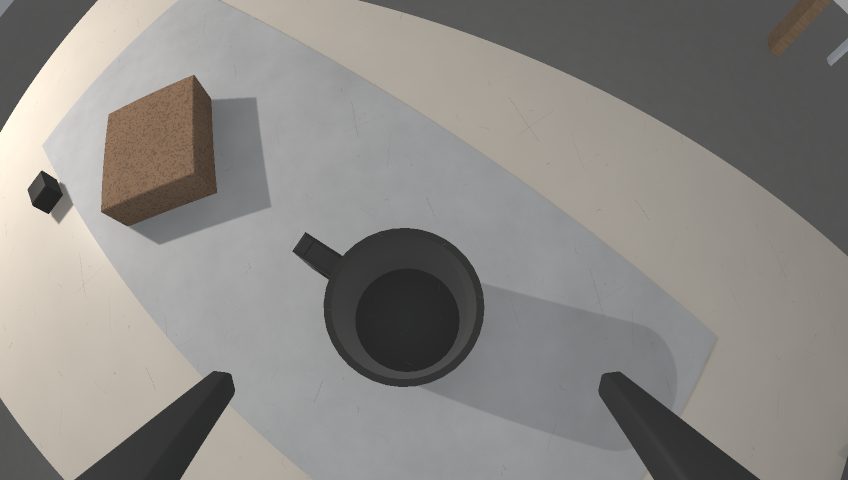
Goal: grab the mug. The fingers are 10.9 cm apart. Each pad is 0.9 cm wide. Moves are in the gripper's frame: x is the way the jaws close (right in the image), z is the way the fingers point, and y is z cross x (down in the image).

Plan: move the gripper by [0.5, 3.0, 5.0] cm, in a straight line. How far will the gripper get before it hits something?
All the way

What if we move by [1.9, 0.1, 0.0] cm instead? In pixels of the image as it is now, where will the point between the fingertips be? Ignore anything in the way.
[483, 394]

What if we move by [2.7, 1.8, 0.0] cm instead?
[504, 437]

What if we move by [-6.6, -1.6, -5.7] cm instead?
[65, 455]

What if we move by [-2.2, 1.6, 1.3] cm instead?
[349, 408]

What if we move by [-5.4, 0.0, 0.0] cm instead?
[234, 382]

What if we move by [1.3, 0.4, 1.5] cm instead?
[456, 374]

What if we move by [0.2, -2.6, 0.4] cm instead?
[426, 301]
